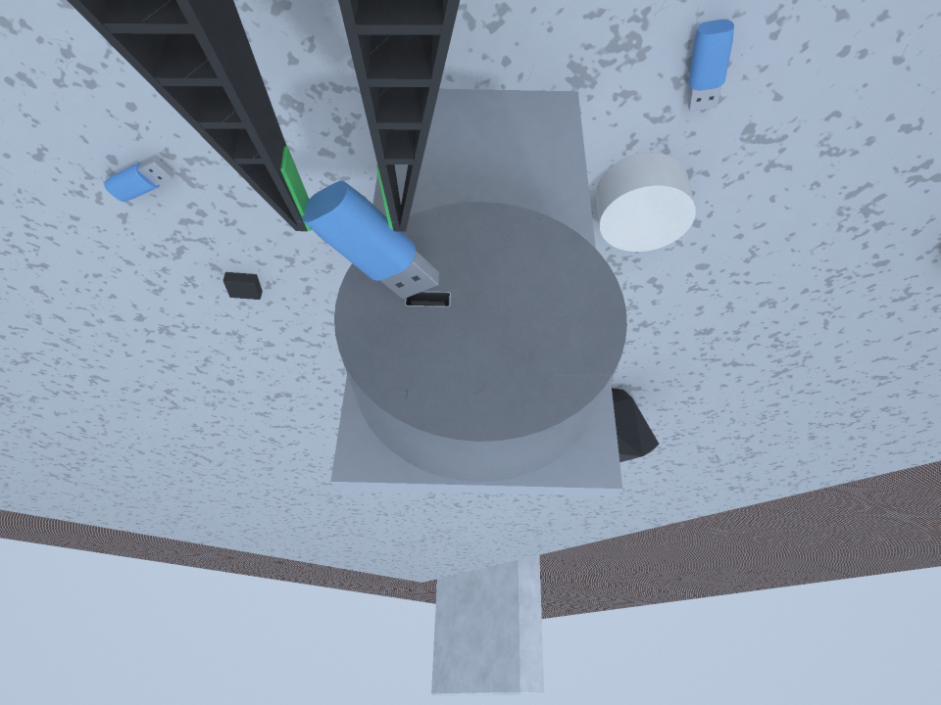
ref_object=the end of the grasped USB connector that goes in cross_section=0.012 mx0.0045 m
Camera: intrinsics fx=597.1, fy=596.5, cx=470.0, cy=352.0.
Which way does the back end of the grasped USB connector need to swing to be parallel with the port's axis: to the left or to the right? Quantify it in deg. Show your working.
Tip at [420, 286]
30 mm back along its center line: [345, 219]
If it were straight, that would be at [412, 204]
The difference has a component of 69.6 px to the left
At about 4.38 px/mm, that's 69.6 / 4.38 = 15.9 mm
Its back end leans asin(15.9 / 30) = 32° that way, so its tip points to the right
Answer: 32° right
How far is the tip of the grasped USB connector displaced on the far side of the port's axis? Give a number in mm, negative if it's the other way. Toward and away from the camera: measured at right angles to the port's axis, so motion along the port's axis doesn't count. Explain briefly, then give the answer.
Tip at [420, 286], port at [427, 299]
Gap along the axis ≈ 10.1 mm
Pushed straight in, it lands at [423, 307]
Its miss has a component of 8.4 px nearer to the camera
Scale that way ≈ 2.83 px/mm
Offset = 8.4 / 2.83 = 3.0 mm
Answer: -3.0
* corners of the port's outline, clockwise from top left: [406, 291], [449, 292], [449, 306], [405, 305]
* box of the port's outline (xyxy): [405, 291, 449, 306]
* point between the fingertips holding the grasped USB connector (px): [351, 220]
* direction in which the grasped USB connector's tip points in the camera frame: [0.53, 0.43, 0.73]
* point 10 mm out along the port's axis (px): [425, 277]
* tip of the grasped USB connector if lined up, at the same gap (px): [425, 276]
